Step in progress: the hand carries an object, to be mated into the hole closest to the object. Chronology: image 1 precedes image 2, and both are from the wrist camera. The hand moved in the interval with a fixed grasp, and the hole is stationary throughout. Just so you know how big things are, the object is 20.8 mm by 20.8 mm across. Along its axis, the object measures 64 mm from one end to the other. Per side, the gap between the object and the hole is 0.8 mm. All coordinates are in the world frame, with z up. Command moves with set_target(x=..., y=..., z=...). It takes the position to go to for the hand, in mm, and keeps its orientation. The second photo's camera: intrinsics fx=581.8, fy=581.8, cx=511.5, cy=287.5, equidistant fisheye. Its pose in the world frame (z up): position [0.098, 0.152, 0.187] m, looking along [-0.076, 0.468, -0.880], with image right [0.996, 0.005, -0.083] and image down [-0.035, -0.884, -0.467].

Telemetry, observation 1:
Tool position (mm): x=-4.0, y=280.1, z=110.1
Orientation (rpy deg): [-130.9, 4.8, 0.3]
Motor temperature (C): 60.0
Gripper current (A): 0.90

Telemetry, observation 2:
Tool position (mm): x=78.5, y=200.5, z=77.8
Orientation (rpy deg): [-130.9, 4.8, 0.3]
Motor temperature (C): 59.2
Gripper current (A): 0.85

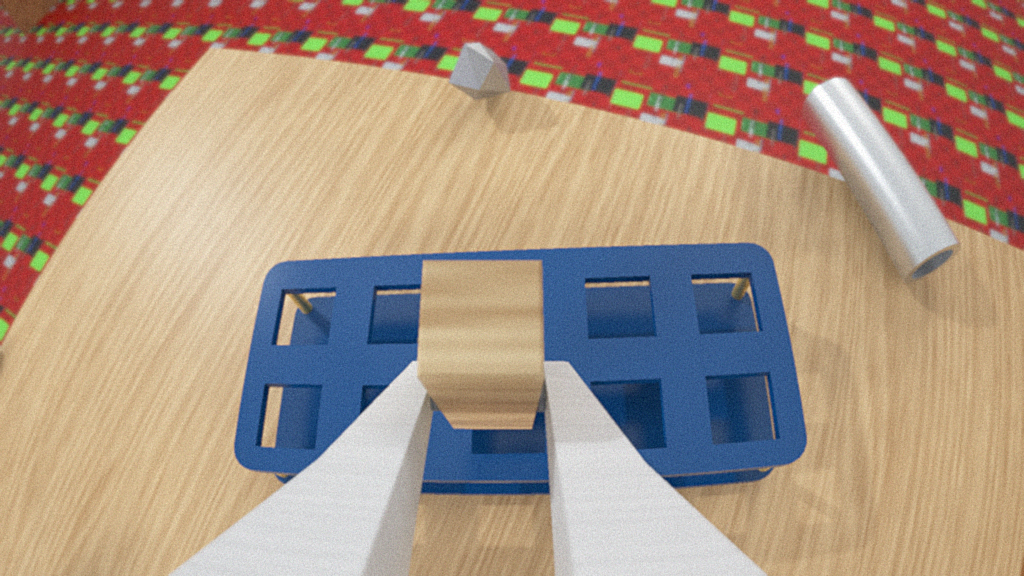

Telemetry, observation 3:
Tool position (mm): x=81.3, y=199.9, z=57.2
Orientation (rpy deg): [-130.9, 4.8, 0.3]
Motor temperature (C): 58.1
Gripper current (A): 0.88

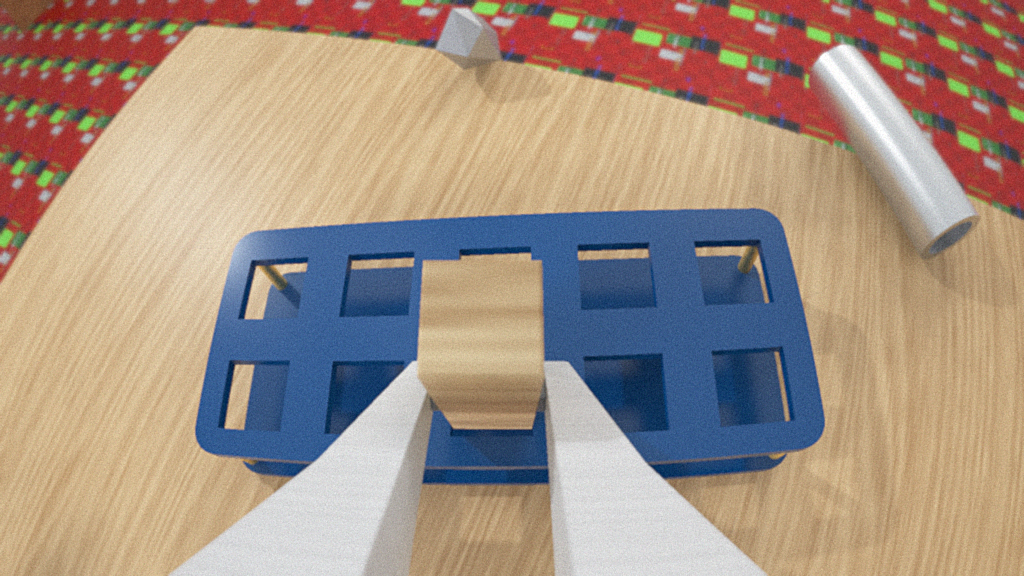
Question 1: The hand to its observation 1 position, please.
set_target(x=-4.0, y=280.1, z=110.1)
